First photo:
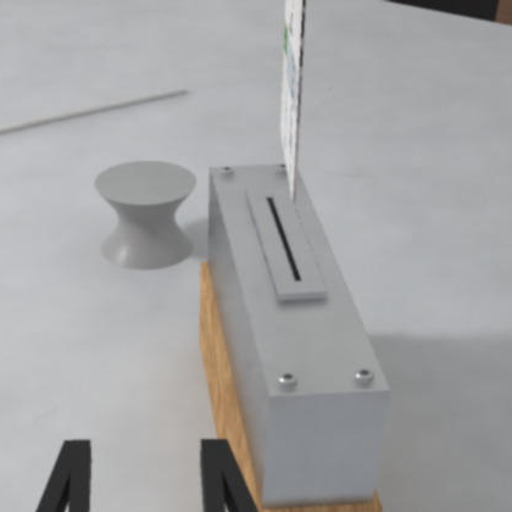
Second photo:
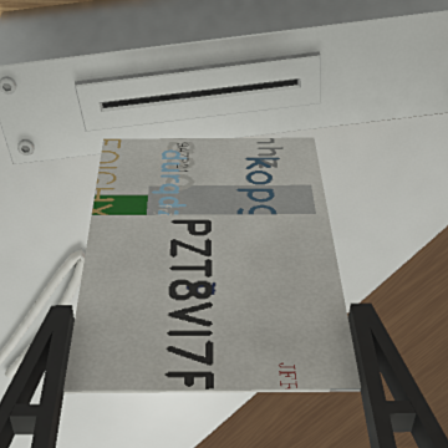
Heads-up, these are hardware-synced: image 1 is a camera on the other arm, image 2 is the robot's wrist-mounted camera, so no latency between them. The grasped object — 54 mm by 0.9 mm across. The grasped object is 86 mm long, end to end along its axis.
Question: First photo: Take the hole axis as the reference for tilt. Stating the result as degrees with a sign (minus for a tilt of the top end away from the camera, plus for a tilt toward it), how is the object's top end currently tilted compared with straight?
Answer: -2°
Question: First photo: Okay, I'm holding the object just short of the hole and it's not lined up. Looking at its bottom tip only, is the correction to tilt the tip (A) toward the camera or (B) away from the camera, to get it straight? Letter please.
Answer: B
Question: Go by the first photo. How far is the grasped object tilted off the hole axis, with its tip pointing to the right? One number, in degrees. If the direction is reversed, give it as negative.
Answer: 1
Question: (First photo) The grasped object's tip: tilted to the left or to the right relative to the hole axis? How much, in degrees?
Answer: Right, 1 degree
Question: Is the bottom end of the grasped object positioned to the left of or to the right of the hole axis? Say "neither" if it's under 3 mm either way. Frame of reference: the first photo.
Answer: neither
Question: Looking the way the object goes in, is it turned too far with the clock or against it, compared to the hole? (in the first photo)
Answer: With it
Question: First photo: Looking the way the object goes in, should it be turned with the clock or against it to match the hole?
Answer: Against it
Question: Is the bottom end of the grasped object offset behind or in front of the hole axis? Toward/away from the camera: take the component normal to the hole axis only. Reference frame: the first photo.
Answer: In front
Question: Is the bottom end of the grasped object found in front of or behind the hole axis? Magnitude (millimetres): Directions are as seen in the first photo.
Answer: In front, 1.5 mm
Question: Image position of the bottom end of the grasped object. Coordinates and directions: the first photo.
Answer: (287, 164)
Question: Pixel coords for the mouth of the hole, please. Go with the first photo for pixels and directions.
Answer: (283, 234)
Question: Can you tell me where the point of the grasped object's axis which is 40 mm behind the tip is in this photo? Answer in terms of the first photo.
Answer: (294, 16)
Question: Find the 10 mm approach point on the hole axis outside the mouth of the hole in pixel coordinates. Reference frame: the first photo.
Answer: (285, 204)
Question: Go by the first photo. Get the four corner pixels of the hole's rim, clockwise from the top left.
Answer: (267, 196), (272, 196), (301, 278), (296, 278)
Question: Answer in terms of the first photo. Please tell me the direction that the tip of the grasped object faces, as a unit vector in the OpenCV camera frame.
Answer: [0.04, 0.78, 0.62]
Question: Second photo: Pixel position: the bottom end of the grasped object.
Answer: (208, 139)
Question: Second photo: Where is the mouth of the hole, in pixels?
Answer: (199, 95)
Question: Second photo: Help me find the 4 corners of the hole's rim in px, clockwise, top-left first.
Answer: (104, 103), (295, 80), (296, 86), (105, 109)
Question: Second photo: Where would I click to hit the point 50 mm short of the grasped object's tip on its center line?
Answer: (210, 264)
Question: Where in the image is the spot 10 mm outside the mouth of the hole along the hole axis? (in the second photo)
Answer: (201, 112)
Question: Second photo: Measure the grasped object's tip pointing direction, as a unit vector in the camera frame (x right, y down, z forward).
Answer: [-0.01, -0.70, 0.71]
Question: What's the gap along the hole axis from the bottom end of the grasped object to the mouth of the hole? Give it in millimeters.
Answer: 23.1 mm
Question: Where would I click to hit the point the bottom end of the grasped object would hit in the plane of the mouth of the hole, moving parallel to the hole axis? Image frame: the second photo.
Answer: (205, 96)
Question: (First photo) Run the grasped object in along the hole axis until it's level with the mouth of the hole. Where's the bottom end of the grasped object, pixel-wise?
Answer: (282, 237)
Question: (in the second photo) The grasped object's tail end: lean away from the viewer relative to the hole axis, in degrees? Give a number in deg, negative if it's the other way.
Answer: 1
